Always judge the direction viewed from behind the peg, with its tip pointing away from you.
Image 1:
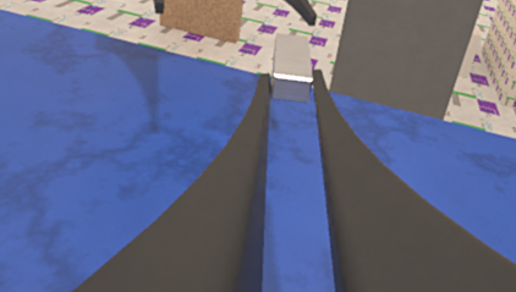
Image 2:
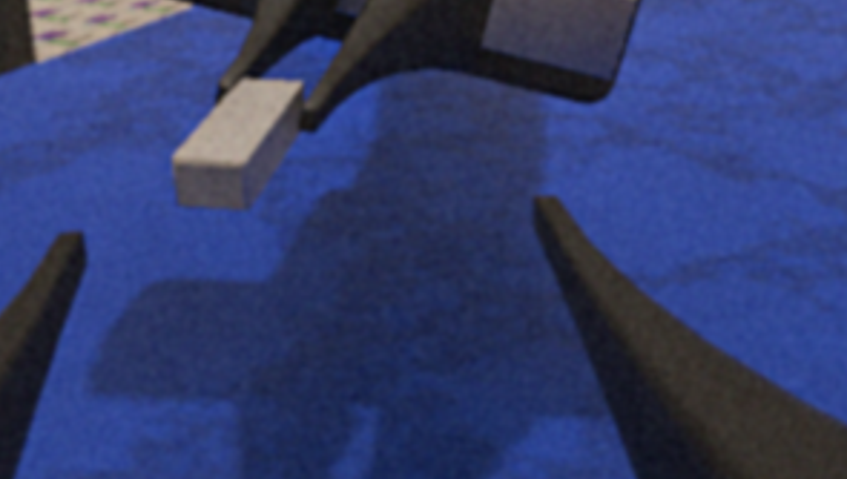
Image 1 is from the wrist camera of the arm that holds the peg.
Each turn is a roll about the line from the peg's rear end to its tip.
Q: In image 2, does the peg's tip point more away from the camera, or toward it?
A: Toward
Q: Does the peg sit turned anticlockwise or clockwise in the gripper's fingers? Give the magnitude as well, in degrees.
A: Clockwise, 13°
